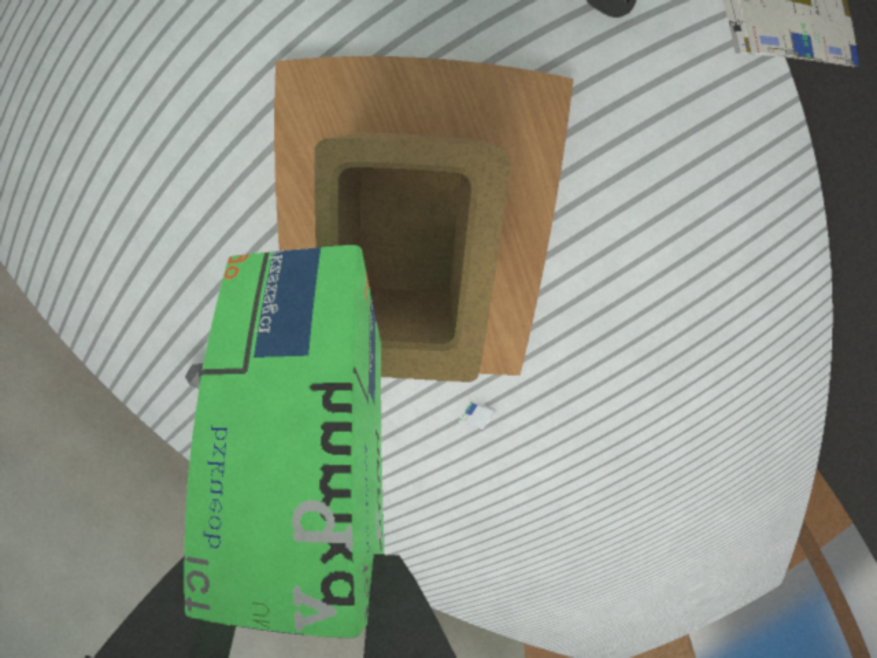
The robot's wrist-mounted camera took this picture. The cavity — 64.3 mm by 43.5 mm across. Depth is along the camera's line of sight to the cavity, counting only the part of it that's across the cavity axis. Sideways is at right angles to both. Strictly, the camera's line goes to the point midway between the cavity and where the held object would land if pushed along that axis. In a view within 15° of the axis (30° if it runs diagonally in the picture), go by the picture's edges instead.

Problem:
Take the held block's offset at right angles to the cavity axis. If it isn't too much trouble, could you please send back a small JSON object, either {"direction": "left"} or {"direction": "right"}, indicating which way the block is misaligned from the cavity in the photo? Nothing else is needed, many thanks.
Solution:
{"direction": "left"}
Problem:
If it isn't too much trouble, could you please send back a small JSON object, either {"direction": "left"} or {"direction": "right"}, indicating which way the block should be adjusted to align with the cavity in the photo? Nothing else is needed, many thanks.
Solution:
{"direction": "right"}
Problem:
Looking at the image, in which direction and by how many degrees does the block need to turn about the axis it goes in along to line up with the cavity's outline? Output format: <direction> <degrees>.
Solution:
clockwise 4
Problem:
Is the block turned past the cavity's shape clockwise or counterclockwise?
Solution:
counterclockwise
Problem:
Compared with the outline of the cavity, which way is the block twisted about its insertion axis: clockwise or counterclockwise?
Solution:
It's twisted counterclockwise.
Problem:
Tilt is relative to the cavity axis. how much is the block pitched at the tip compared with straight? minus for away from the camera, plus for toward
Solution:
+28°
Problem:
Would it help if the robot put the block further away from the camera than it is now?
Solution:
No
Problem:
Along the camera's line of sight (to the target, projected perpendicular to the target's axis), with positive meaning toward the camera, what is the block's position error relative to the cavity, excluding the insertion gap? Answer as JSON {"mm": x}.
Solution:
{"mm": -17.8}
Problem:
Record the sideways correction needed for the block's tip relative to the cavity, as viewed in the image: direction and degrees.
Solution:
Right, 16°
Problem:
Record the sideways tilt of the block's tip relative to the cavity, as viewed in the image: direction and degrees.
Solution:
Left, 16°
